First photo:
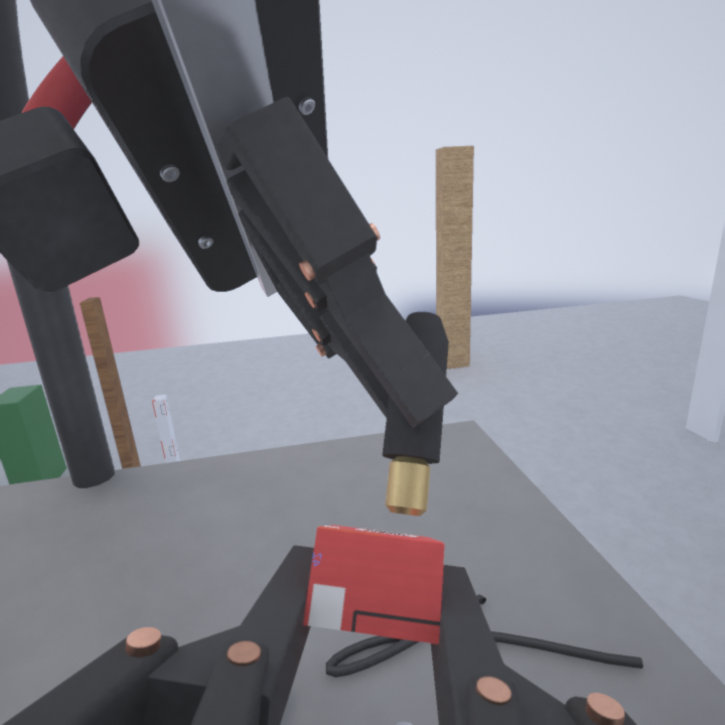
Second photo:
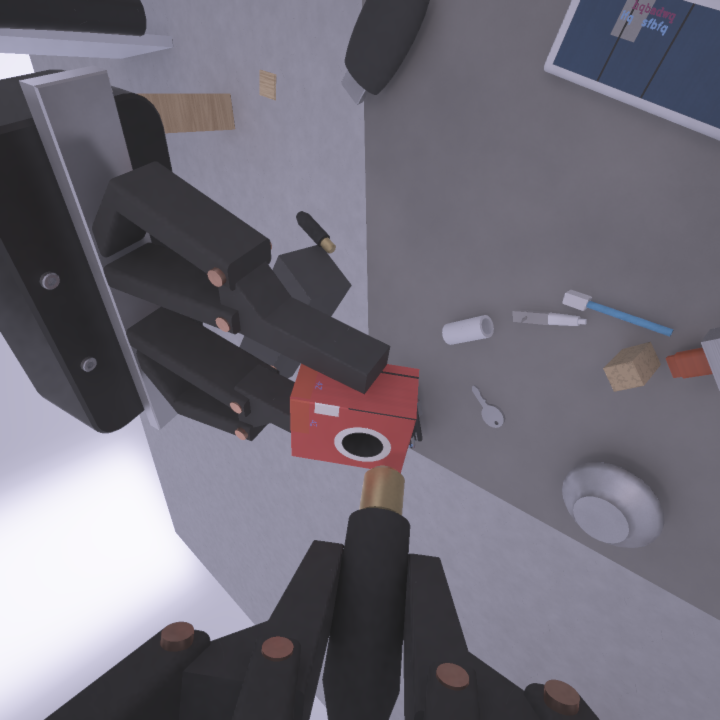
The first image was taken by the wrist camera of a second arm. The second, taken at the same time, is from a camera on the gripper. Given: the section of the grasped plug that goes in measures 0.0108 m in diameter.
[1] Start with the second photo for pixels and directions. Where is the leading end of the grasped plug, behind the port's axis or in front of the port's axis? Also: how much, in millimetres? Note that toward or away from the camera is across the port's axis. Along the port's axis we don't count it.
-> Behind, 5 mm
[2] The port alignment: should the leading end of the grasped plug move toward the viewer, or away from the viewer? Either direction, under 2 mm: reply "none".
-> Toward
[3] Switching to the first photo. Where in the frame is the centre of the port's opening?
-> (386, 532)
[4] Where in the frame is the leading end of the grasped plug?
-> (405, 514)
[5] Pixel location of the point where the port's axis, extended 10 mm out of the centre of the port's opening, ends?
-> (390, 489)
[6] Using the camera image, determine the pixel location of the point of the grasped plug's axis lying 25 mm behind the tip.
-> (414, 418)
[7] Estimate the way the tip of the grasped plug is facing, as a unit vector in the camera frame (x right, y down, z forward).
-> [-0.13, 0.94, -0.31]
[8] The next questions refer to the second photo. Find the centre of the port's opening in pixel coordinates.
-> (362, 445)
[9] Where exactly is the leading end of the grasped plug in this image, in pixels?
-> (385, 473)
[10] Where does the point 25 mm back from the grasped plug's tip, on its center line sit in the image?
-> (374, 568)
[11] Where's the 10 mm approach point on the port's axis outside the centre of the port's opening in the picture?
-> (357, 477)
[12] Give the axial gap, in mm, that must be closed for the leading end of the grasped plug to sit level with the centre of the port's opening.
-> 5 mm
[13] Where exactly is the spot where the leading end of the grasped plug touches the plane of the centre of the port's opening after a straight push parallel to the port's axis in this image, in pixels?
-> (386, 458)
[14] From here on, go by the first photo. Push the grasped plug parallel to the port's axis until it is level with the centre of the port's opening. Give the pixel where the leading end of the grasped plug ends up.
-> (403, 534)
